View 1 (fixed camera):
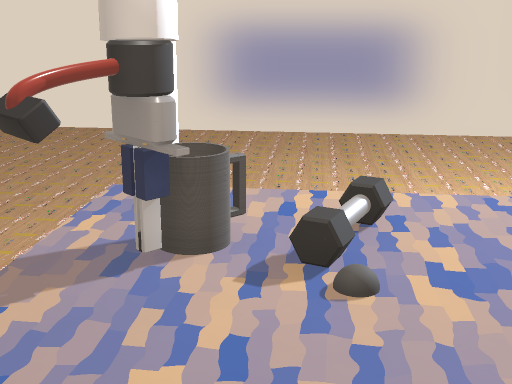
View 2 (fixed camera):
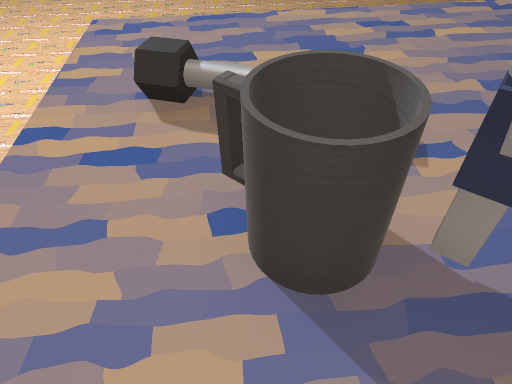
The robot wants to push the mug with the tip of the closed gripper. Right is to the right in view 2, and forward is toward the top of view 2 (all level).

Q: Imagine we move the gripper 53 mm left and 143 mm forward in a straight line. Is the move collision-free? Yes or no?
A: No
